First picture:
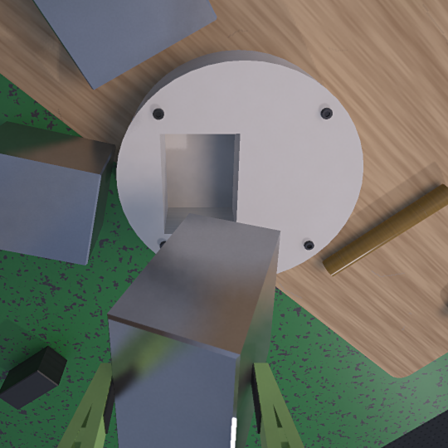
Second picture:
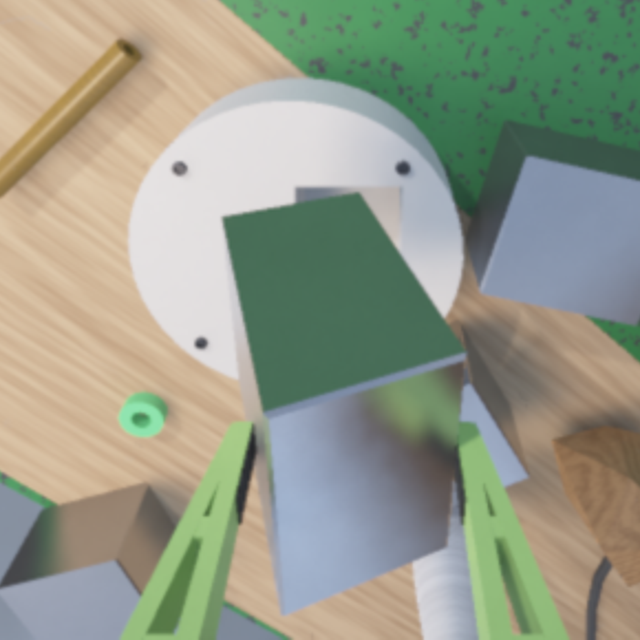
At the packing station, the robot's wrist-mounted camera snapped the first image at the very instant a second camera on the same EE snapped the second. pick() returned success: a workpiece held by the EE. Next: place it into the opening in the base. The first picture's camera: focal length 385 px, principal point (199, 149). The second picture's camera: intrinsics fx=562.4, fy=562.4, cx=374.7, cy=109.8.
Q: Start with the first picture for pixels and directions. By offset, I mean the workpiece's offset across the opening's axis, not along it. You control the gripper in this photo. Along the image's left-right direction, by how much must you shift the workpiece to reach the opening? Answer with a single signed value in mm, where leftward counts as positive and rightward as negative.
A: +11.6 mm
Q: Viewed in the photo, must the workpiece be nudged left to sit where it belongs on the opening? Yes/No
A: Yes
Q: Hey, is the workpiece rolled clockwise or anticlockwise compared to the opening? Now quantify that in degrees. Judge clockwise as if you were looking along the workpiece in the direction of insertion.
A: 0°
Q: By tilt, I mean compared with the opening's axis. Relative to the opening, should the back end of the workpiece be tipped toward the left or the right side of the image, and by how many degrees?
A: Toward the right side, 20 degrees
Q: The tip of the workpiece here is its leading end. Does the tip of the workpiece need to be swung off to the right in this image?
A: No.
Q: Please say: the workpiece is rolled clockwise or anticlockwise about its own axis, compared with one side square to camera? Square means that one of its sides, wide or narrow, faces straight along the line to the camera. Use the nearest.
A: Anticlockwise
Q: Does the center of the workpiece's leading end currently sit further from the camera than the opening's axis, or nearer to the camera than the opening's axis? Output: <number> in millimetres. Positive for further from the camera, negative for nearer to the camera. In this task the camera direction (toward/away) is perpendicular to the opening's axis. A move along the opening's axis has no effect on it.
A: +20.2
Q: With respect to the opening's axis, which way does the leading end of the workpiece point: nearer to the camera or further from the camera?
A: Further
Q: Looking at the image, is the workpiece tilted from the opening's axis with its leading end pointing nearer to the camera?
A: No
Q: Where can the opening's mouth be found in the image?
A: (200, 186)
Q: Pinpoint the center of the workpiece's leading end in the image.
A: (231, 279)
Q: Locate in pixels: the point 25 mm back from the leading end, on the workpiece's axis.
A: (211, 321)
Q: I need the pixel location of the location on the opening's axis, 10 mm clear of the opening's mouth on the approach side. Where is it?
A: (200, 196)
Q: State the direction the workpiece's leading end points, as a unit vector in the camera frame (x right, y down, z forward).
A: [0.35, -0.31, 0.89]
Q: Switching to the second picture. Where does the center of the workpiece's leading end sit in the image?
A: (296, 286)
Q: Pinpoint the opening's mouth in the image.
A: (349, 256)
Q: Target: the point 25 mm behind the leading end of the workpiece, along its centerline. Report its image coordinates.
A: (319, 351)
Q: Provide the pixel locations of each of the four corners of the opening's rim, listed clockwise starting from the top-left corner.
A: (294, 186), (402, 186), (400, 320), (301, 320)
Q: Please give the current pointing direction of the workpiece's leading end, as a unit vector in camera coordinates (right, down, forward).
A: [-0.35, -0.36, 0.86]
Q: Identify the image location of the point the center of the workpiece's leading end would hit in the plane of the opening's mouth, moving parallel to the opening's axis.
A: (313, 209)
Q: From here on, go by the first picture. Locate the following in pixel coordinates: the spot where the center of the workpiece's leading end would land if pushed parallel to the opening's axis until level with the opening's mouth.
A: (224, 219)
